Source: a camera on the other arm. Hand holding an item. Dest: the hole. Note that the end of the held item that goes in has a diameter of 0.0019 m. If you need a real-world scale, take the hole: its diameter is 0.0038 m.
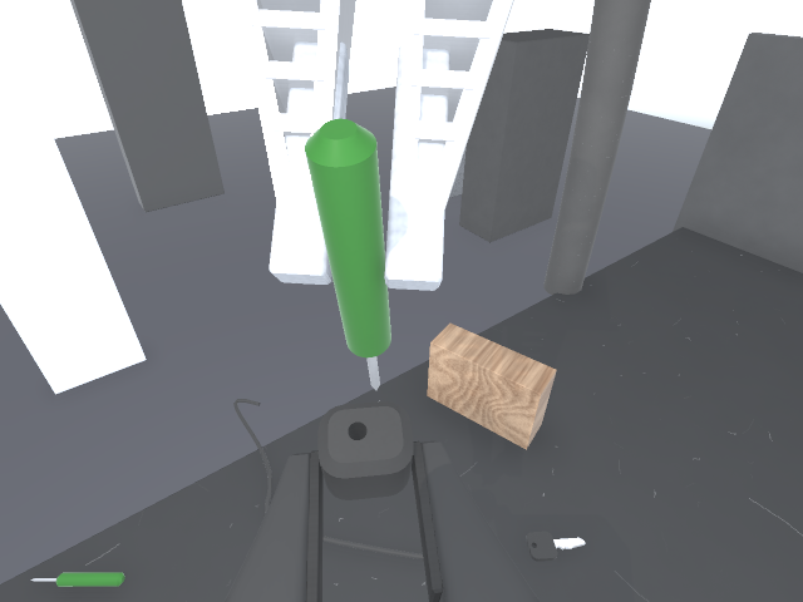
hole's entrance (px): (357, 431)
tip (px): (376, 389)
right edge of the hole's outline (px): (367, 430)
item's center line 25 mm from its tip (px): (366, 321)
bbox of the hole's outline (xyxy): [347, 421, 367, 440]
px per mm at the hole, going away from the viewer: 4.9
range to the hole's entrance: 9.7 cm
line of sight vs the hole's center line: 22.6°
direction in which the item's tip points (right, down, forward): [0.03, 0.63, 0.78]
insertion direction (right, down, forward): [-0.03, 0.63, 0.77]
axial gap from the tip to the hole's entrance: 0.9 mm
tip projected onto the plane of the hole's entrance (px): (376, 391)
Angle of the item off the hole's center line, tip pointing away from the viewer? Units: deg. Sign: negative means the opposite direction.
0.4
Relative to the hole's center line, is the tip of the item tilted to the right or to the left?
right
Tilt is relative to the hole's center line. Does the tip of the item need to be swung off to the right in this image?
No.
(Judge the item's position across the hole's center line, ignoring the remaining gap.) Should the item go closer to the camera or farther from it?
Closer
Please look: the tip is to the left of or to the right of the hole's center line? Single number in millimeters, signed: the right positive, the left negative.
4.2
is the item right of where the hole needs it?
yes
